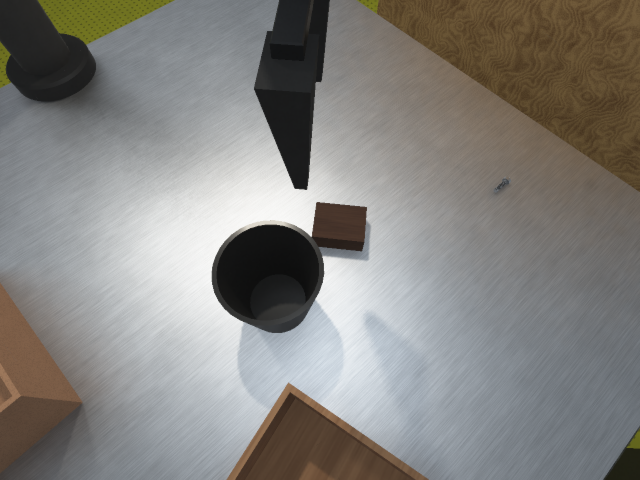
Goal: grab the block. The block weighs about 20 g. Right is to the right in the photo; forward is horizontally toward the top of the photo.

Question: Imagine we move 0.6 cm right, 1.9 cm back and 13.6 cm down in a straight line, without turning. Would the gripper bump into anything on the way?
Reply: Yes
